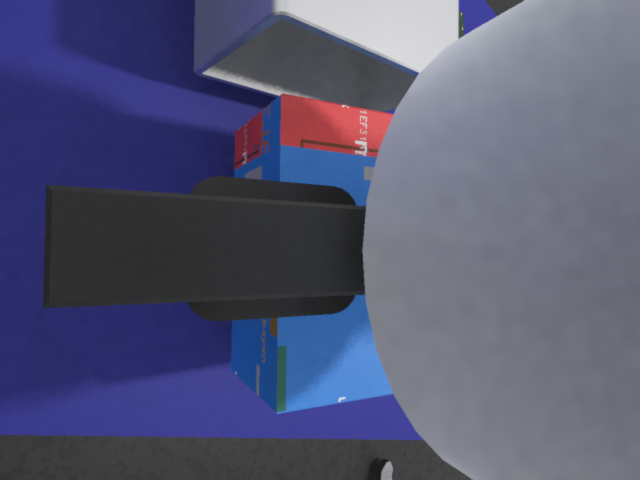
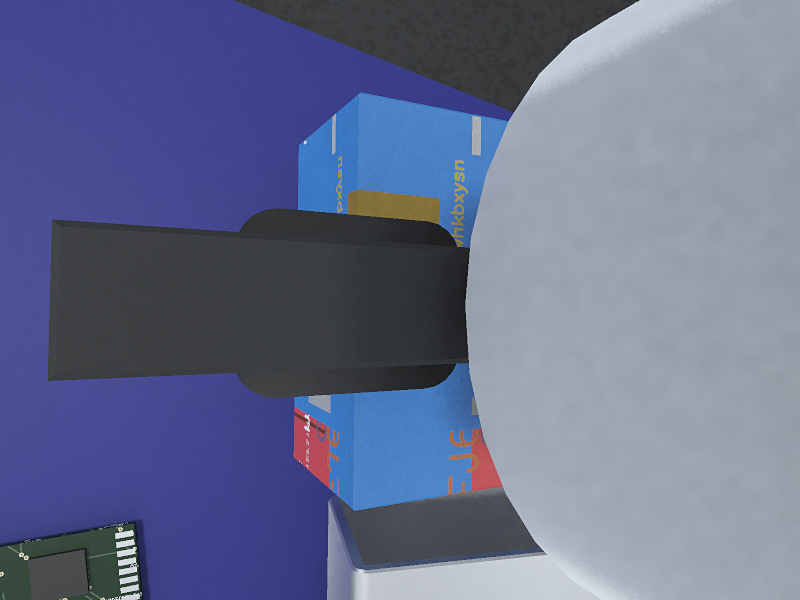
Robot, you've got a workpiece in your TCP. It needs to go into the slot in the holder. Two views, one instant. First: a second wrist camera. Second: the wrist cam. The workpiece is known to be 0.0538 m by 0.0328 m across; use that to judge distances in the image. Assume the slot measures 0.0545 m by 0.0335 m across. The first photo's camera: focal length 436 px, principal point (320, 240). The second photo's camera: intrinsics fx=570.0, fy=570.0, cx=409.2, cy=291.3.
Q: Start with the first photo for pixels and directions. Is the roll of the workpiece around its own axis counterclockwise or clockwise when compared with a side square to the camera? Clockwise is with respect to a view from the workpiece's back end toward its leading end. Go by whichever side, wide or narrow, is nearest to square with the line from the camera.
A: Clockwise
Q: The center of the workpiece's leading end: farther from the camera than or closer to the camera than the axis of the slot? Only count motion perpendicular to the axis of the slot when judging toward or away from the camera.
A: Farther
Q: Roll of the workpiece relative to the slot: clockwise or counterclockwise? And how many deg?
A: Counterclockwise, 13 deg
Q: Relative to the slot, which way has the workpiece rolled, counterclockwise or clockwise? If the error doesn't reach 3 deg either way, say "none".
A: Counterclockwise
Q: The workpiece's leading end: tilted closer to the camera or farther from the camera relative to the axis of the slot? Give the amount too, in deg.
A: 0 deg
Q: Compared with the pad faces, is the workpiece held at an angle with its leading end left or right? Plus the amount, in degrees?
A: 0 deg
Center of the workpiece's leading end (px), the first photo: (352, 129)
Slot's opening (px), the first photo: (331, 82)
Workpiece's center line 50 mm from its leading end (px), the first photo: (350, 319)
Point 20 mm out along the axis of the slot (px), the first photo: (330, 161)
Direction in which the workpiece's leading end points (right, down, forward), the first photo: [0.01, -1.00, 0.02]
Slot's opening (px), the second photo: (483, 514)
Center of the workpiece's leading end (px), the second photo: (448, 464)
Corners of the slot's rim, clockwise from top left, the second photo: (338, 497), (562, 481), (653, 535), (364, 565)
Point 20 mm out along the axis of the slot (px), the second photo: (484, 415)
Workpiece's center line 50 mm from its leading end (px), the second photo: (451, 214)
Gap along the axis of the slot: 10.7 mm
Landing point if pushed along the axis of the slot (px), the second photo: (448, 518)
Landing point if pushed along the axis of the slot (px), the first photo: (353, 89)
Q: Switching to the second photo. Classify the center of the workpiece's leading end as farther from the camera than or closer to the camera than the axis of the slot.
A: Closer
